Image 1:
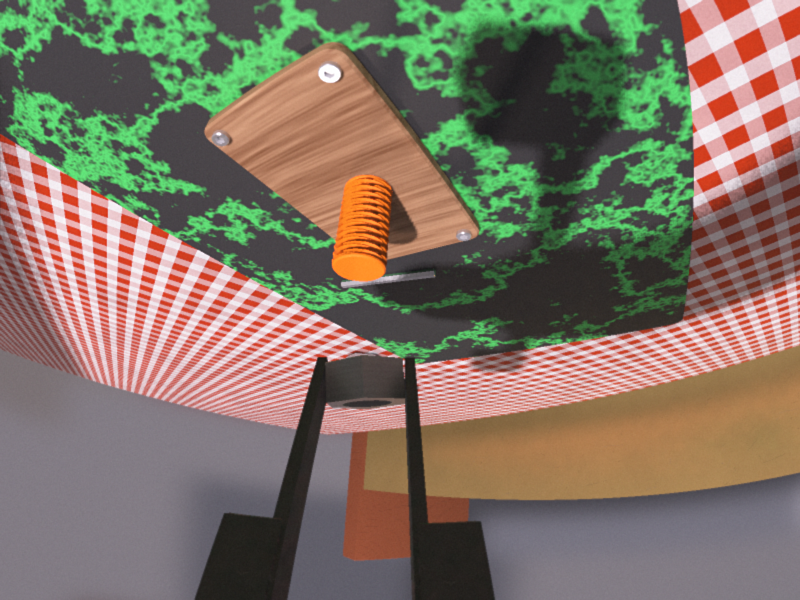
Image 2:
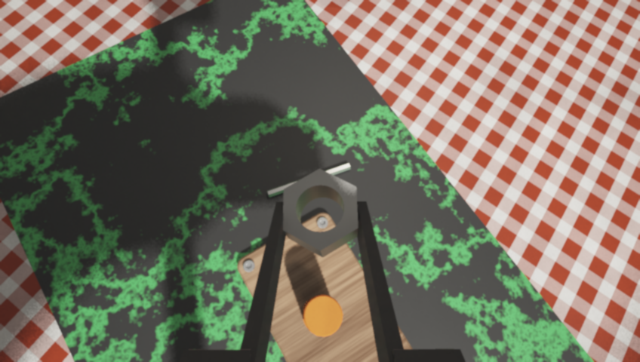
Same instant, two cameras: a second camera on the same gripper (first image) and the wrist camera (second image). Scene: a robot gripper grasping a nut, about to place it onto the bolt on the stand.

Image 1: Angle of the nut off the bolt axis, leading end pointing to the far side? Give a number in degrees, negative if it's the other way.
-2.3
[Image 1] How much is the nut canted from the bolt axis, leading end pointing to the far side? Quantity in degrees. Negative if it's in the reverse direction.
-2.3
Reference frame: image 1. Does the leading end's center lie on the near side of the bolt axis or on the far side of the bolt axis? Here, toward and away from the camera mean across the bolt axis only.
far side
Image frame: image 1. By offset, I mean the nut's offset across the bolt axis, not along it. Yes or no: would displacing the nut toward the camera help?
Yes
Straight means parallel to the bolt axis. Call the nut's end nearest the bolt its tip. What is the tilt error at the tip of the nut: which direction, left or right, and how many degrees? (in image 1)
Left, 7.8°
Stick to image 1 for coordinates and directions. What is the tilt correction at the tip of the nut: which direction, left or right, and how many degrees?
Right, 7.8°
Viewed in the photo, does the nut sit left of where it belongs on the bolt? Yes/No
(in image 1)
No
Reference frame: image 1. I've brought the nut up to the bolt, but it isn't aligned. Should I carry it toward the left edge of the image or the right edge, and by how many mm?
The left edge, 5.0 mm
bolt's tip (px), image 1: (358, 269)
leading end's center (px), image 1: (365, 364)
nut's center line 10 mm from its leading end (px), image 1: (366, 393)
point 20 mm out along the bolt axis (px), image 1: (351, 335)
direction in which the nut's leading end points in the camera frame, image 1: [-0.07, -0.93, 0.36]
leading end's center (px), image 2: (322, 218)
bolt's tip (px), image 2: (323, 315)
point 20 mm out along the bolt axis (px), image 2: (327, 317)
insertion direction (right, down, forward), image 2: [-0.06, 0.31, 0.95]
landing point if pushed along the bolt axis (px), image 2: (319, 227)
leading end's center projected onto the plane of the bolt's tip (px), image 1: (369, 317)
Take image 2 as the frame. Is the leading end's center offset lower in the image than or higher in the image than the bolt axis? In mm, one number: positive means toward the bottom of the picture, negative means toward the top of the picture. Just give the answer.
-35.1
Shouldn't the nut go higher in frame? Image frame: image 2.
No
